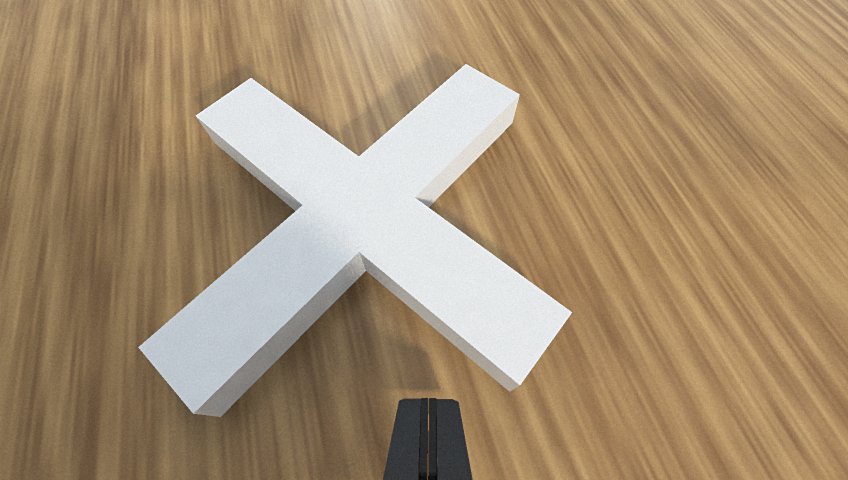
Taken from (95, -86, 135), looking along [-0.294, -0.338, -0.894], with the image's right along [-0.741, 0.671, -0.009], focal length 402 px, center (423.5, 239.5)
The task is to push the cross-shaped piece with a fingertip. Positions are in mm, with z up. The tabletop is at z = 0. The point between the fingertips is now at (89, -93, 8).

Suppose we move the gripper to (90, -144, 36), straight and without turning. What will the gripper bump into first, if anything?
Nothing

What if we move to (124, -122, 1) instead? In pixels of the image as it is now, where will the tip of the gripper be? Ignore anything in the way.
(281, 412)
